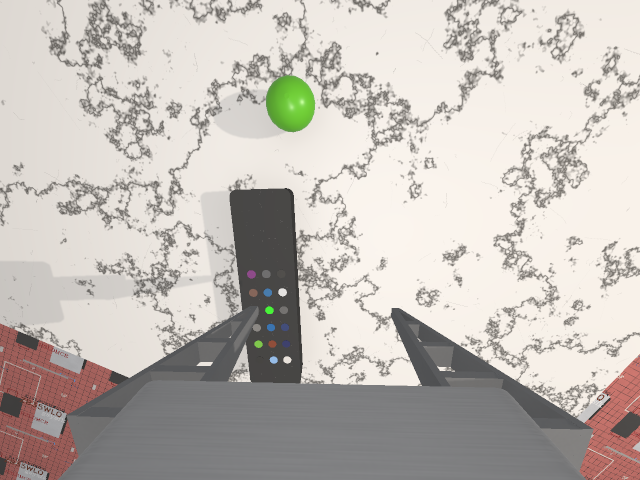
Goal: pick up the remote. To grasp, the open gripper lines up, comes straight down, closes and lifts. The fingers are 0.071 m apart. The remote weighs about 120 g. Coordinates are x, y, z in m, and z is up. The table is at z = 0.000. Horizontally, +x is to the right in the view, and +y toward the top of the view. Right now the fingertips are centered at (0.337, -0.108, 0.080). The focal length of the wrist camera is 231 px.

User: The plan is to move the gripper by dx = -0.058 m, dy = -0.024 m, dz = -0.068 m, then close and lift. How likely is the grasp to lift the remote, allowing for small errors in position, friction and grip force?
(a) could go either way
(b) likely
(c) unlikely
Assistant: a
